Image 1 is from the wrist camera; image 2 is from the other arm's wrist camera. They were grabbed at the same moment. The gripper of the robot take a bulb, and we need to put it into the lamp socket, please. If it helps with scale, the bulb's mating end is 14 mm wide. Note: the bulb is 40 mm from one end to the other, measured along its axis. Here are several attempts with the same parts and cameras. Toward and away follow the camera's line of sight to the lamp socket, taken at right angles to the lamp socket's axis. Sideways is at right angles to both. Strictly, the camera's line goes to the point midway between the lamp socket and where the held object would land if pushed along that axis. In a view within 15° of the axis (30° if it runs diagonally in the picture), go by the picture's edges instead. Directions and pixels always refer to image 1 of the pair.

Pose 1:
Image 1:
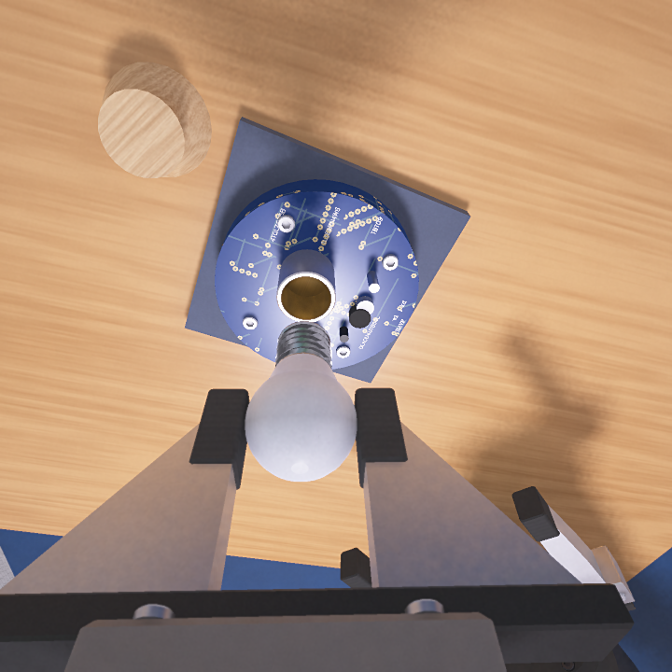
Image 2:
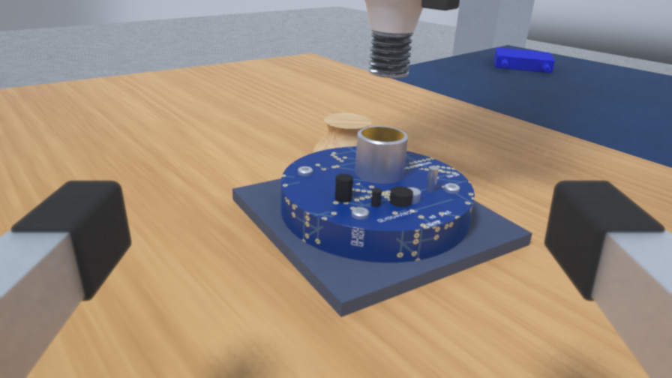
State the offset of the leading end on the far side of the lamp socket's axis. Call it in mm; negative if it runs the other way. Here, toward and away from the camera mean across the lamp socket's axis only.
0.0
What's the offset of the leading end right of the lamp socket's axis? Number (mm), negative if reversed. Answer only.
0.0
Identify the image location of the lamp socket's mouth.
[306, 298]

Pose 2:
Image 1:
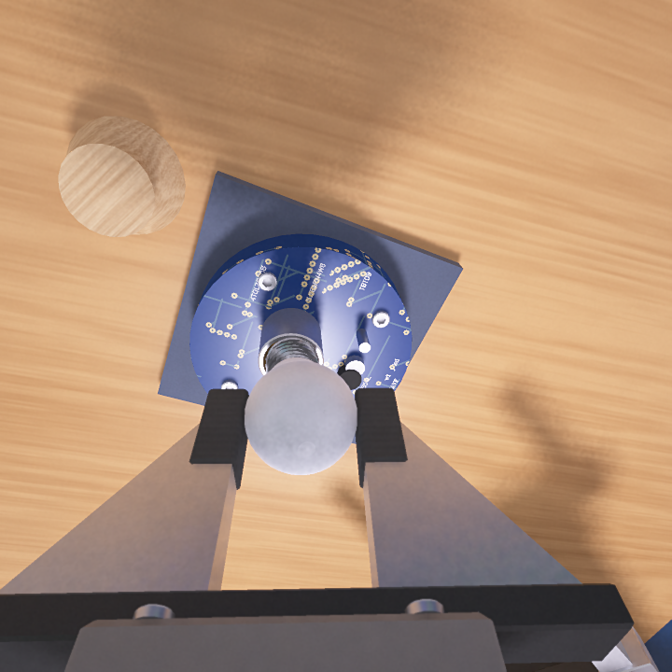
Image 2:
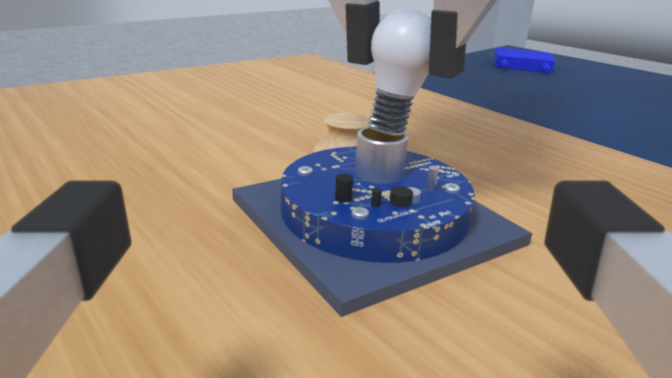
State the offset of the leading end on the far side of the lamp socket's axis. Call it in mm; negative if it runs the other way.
-1.5
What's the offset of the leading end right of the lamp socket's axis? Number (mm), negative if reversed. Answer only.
0.2
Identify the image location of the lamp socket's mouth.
[291, 362]

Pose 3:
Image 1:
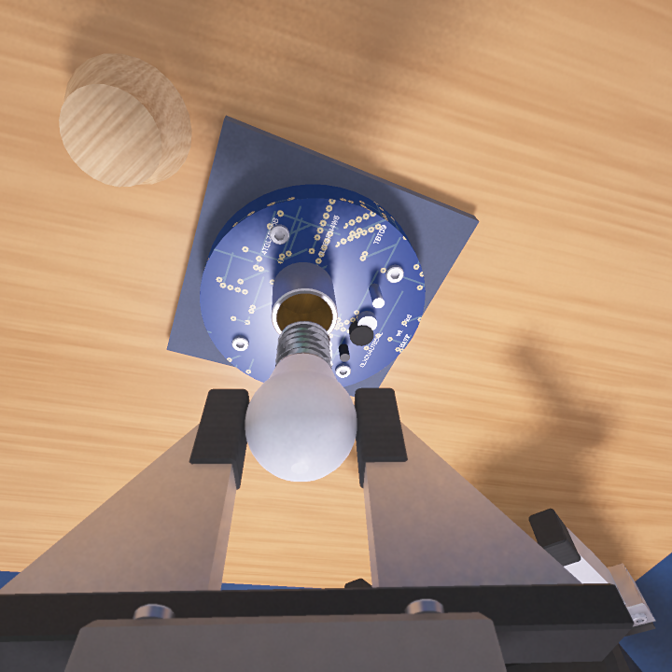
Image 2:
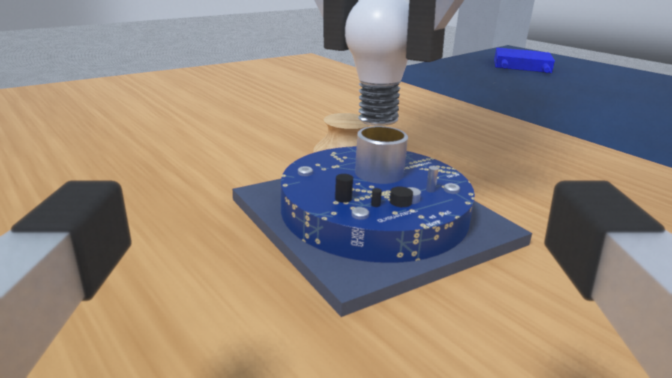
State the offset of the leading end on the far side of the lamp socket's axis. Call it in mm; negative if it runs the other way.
3.4
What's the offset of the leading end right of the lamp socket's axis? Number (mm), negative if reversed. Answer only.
-0.4
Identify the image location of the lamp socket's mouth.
[304, 318]

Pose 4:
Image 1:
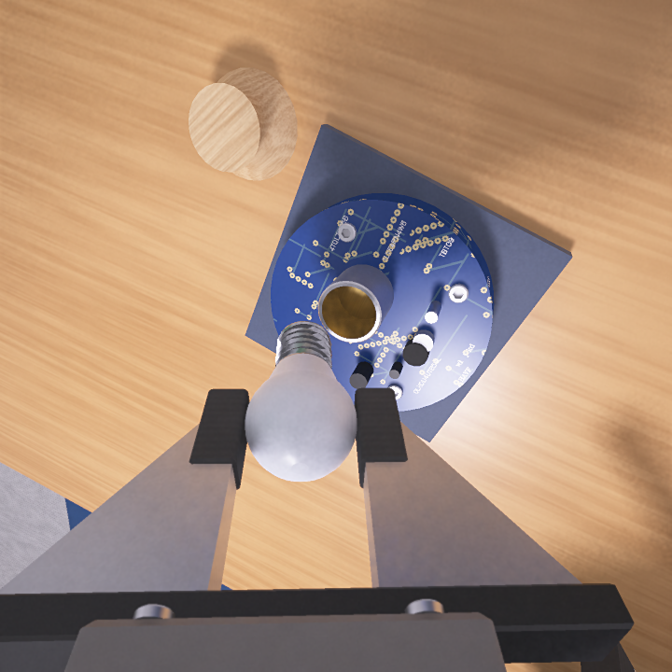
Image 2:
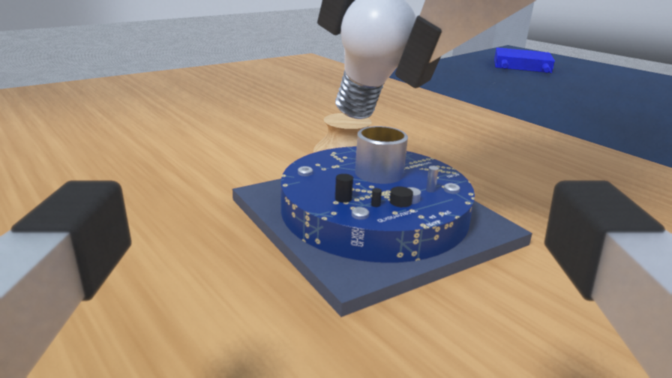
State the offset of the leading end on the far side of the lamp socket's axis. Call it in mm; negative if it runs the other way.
9.7
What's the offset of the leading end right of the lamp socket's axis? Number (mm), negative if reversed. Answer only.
-4.1
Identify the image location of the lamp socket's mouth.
[348, 313]

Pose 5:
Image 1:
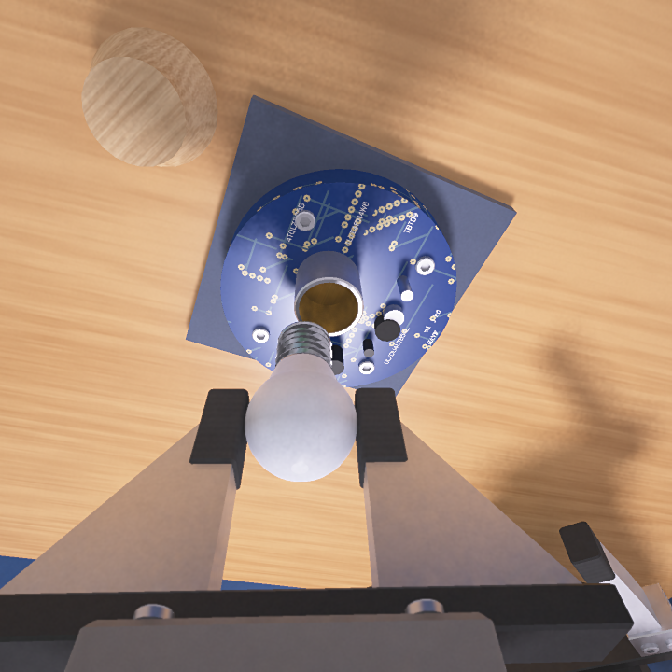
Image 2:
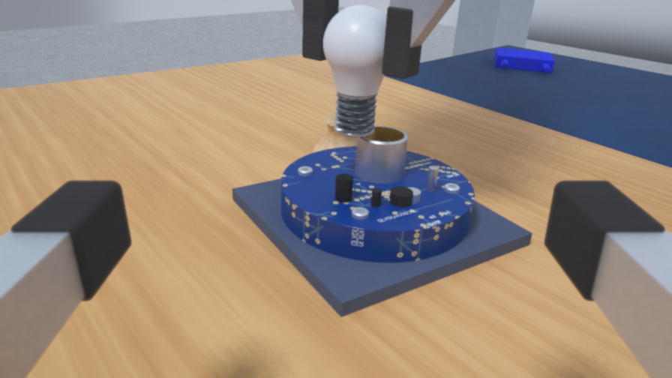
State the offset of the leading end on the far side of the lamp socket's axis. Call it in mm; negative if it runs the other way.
8.7
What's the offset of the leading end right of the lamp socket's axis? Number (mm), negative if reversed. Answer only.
-6.2
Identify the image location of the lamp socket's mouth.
[328, 309]
